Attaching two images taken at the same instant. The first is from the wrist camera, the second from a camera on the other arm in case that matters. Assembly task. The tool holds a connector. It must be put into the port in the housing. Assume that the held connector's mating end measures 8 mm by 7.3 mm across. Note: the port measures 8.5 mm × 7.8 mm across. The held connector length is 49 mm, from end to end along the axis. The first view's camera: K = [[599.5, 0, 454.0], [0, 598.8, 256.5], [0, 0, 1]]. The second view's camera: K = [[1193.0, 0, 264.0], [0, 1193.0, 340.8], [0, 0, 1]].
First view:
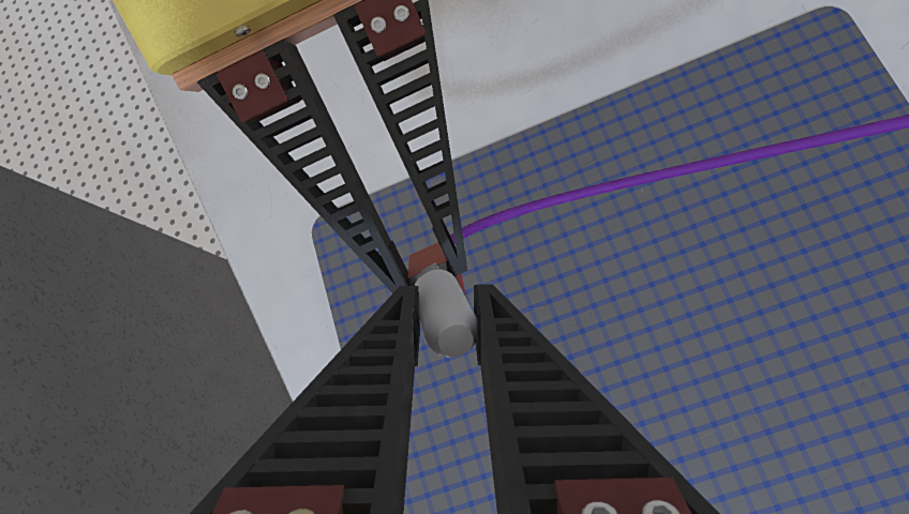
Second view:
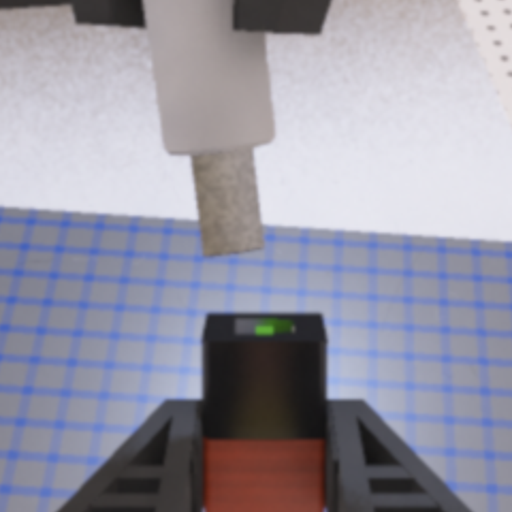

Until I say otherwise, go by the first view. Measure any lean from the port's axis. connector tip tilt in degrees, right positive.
-6
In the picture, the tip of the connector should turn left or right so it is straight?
right
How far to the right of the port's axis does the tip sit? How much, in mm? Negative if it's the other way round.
-1.6
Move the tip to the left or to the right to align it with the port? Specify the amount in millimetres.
Right, 1.6 mm
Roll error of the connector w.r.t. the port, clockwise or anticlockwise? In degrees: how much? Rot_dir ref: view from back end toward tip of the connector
Anticlockwise, 4 deg
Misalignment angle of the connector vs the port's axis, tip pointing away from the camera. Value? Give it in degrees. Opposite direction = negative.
+3
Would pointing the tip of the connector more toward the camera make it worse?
No
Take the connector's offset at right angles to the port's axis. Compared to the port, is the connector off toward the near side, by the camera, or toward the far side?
Toward the near side, 14.5 mm.
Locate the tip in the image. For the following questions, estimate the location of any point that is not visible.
(431, 278)
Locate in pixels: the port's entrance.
(438, 304)
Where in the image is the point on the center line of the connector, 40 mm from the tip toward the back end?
(450, 327)
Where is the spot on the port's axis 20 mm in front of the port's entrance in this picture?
(440, 331)
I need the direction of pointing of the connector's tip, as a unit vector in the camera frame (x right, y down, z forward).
[-0.15, -0.26, 0.95]
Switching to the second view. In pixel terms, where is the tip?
(233, 248)
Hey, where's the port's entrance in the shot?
(264, 326)
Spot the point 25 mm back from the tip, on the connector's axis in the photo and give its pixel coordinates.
(206, 33)
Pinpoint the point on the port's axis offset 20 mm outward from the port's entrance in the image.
(264, 175)
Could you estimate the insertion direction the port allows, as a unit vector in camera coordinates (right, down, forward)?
[0.00, 0.97, 0.24]
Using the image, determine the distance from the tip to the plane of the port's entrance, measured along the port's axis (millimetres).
12.9 mm
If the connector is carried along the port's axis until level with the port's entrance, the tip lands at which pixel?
(233, 352)
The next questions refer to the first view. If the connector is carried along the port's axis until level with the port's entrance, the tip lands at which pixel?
(430, 264)
